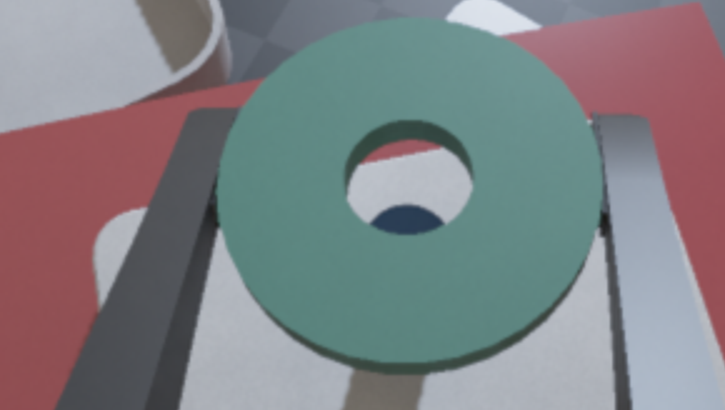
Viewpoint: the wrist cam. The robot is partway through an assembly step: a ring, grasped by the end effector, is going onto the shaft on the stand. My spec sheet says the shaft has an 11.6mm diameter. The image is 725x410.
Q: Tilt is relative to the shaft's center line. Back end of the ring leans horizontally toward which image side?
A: Left

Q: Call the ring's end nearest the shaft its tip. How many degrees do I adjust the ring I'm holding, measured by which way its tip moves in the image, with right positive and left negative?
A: -5°

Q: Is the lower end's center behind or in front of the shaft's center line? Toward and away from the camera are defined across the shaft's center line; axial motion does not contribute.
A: Behind

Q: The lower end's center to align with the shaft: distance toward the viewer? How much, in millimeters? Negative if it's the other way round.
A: +5
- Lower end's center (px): (410, 195)
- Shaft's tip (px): (407, 245)
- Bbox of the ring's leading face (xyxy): [226, 41, 596, 374]
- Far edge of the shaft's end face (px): (411, 204)
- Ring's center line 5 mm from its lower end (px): (408, 177)
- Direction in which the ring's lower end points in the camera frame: [0.06, 0.45, 0.89]
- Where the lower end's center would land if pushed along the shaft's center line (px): (409, 207)
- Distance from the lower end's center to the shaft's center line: 5 mm
